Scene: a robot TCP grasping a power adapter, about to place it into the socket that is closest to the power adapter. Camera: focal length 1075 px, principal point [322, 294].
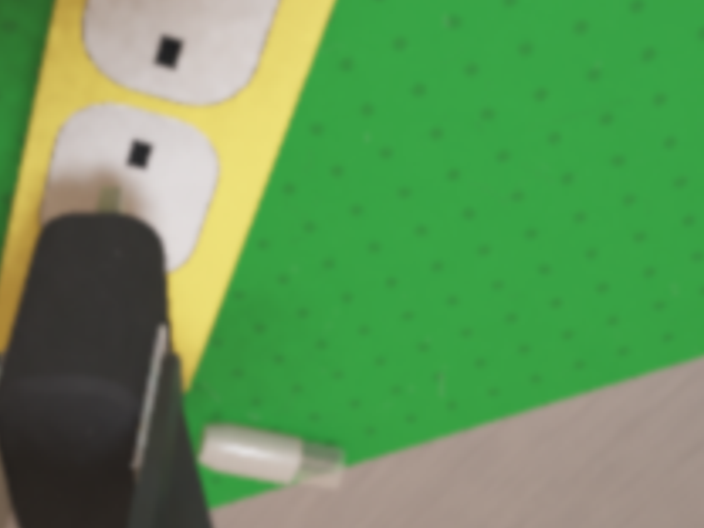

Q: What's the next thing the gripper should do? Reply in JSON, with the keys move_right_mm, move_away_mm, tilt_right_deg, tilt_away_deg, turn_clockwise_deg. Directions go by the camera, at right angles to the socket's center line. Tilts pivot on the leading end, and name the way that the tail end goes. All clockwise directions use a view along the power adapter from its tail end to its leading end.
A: {"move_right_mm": 0.2, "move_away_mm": 3.3, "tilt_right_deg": 0, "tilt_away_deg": -1, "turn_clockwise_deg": 18}
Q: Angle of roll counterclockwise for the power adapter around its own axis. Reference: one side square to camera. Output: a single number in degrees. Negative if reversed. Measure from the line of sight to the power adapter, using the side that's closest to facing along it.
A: +13
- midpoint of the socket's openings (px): [127, 196]
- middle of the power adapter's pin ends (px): [118, 244]
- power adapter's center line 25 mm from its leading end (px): [103, 330]
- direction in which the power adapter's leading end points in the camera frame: [-0.04, -0.64, 0.76]
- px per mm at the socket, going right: 4.8
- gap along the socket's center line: 21.3 mm
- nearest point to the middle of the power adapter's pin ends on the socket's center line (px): [117, 258]
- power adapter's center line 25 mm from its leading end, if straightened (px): [104, 329]
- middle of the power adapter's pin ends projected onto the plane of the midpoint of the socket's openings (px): [129, 183]
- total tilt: 1°
